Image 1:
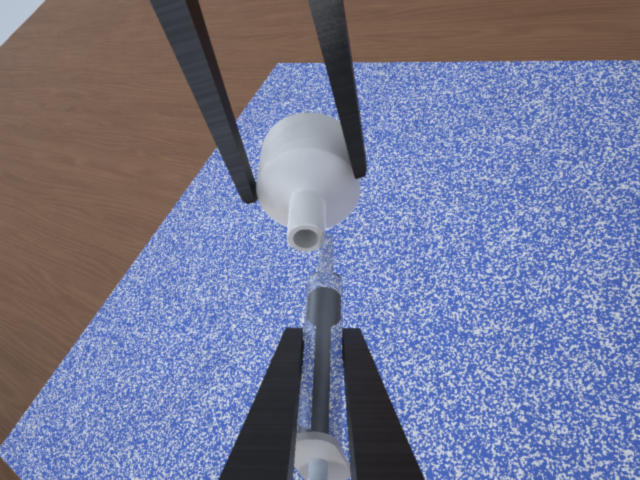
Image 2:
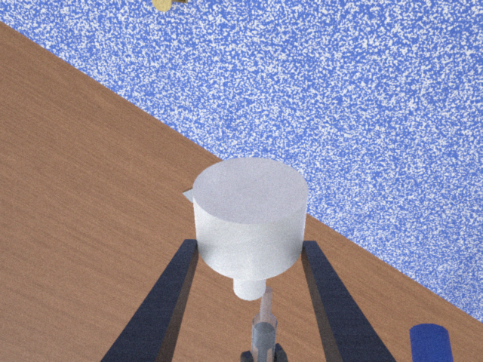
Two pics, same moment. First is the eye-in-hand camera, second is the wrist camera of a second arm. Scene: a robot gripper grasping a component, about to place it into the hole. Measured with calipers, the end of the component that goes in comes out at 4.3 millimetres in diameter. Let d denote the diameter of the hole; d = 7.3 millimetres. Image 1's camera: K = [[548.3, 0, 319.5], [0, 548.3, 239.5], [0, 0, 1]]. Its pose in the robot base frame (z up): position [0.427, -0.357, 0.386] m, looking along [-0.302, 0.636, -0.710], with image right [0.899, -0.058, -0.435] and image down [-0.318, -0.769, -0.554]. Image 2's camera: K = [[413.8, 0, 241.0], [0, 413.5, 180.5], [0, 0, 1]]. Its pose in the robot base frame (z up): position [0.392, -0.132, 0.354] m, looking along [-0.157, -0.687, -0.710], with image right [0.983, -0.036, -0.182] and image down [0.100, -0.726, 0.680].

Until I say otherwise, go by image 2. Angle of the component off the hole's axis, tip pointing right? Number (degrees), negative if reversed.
1.2

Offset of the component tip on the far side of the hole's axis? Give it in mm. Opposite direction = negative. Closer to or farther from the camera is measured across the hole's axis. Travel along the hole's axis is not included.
0

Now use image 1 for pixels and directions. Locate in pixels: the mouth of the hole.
(305, 238)

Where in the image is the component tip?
(326, 237)

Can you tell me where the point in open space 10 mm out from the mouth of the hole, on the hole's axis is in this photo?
(304, 263)

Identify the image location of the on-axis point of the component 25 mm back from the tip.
(324, 304)

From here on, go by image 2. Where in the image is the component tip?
(267, 289)

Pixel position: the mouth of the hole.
(249, 288)

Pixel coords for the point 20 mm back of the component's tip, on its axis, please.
(264, 326)

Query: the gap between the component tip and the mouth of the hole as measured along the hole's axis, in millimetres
1

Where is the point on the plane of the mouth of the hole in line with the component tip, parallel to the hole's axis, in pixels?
(267, 288)

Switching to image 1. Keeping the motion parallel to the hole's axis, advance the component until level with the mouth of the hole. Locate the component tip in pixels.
(326, 235)

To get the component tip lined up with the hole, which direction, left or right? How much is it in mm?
6 mm left

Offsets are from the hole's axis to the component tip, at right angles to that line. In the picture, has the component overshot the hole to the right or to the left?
It has overshot to the right.
